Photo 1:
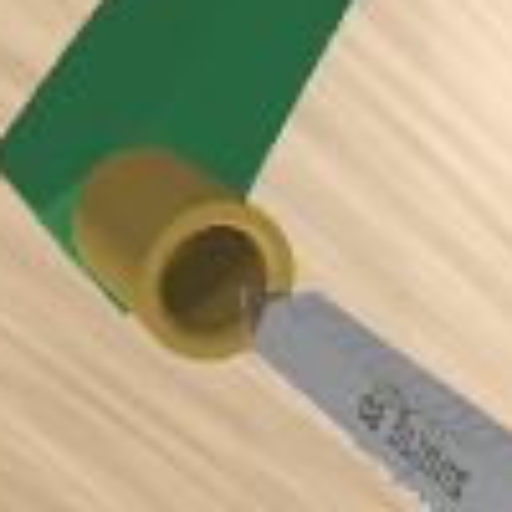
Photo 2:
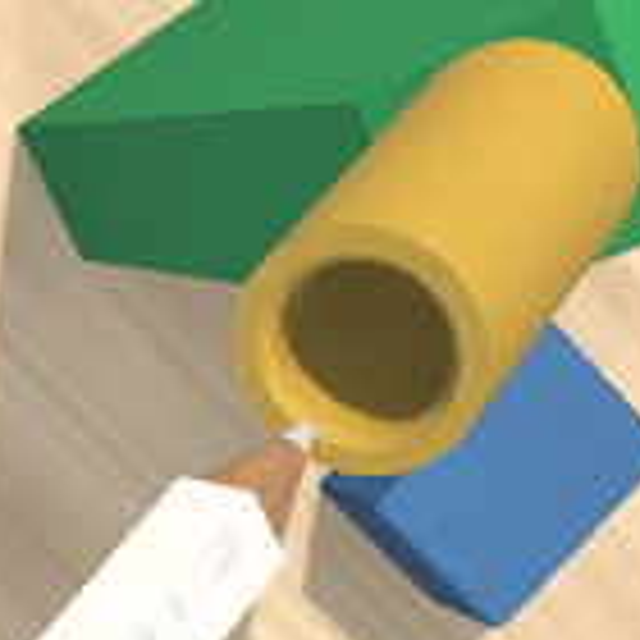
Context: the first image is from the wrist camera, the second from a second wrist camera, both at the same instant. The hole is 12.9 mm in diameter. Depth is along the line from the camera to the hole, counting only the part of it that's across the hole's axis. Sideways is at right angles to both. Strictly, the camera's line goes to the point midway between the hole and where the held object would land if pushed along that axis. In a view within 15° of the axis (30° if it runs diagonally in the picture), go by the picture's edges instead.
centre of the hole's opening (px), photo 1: (218, 282)
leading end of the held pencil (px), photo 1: (243, 293)
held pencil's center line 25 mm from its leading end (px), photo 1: (339, 371)
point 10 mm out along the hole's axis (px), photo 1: (250, 309)
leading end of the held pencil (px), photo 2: (307, 429)
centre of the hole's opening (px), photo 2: (356, 355)
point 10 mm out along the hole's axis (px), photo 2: (296, 428)
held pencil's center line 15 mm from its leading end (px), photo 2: (210, 547)
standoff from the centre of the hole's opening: 8 mm
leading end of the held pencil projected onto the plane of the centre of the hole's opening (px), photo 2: (355, 371)
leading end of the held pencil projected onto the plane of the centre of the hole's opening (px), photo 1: (217, 272)
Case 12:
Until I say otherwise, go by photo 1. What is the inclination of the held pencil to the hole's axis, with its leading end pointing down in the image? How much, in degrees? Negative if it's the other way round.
0
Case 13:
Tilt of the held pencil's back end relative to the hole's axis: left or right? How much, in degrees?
0 degrees
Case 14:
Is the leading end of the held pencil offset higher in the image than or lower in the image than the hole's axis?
higher
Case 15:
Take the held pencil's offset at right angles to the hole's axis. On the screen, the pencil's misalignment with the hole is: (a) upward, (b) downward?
(a) upward
